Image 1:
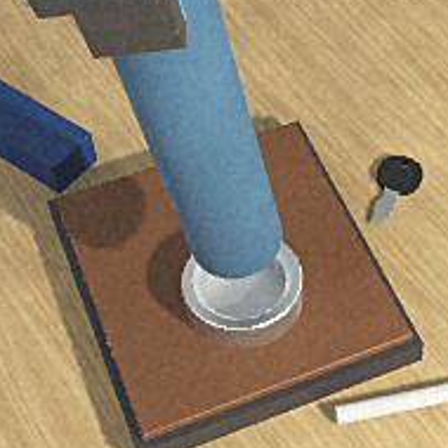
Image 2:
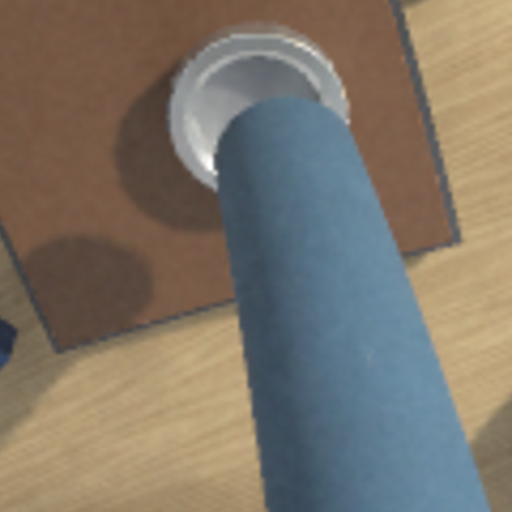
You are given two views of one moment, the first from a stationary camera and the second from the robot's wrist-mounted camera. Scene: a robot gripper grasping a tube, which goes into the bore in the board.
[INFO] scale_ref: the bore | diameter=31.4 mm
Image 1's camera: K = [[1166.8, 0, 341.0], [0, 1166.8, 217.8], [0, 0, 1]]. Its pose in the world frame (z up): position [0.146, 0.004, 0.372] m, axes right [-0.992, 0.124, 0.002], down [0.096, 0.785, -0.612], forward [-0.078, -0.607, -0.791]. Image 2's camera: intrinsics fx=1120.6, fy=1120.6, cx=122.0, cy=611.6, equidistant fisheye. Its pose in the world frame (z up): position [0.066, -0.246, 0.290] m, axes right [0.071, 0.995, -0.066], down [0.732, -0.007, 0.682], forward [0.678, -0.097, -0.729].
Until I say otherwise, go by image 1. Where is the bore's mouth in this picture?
(242, 278)
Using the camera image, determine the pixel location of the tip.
(236, 239)
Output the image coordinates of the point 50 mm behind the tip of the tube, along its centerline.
(206, 151)
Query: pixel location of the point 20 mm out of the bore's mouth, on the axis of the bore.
(238, 244)
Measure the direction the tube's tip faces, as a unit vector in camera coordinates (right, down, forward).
[0.11, 0.54, 0.83]
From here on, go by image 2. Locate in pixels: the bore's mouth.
(258, 119)
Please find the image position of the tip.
(285, 161)
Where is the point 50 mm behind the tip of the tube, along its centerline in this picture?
(320, 285)
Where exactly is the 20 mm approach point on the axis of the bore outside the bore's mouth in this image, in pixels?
(262, 146)
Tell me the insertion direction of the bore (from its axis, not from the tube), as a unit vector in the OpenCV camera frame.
[0.07, -0.68, 0.73]
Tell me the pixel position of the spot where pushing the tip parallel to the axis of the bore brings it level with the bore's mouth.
(278, 120)
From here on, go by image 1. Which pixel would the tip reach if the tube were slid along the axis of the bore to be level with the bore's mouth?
(242, 288)
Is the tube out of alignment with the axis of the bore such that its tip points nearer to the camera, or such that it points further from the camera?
Further
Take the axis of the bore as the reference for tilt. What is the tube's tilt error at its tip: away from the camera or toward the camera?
The tip is off by 4° away from the camera.
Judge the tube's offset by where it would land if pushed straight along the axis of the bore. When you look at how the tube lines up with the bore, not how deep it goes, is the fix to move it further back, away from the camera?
Yes
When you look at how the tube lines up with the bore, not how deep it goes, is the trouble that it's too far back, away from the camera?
No
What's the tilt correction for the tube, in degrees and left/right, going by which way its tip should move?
7° left
